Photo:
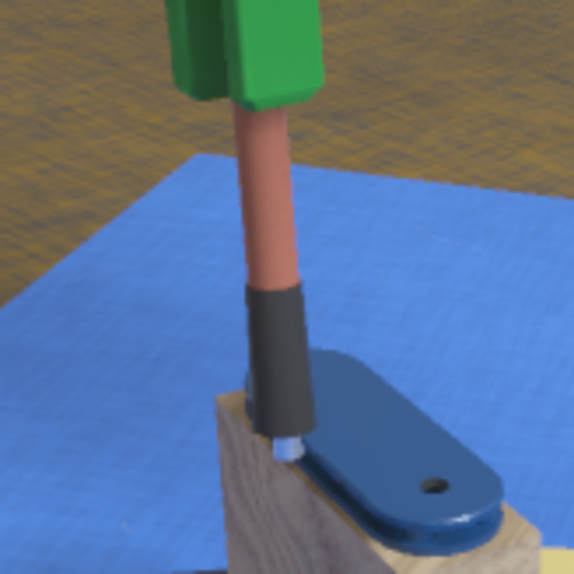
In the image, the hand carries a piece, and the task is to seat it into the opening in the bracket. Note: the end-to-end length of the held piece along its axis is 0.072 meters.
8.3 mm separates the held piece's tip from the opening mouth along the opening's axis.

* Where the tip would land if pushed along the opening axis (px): (290, 500)
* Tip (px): (288, 454)

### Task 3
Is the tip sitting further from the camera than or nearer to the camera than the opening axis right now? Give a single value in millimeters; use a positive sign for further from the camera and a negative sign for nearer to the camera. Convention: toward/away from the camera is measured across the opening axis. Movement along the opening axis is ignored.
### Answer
-2.9

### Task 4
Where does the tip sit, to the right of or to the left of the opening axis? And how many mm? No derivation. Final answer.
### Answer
Left, 22.3 mm

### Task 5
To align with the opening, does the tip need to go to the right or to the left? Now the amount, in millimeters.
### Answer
Right, 22.3 mm

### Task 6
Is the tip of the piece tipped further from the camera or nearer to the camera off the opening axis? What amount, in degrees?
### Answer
Nearer, 7°

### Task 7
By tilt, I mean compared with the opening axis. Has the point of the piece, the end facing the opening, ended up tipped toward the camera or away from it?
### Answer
Toward the camera
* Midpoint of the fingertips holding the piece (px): (250, 99)
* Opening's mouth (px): (434, 485)
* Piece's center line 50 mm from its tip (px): (261, 133)

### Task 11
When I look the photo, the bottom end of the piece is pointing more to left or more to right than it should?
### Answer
right

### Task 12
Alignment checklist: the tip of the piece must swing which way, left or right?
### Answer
left
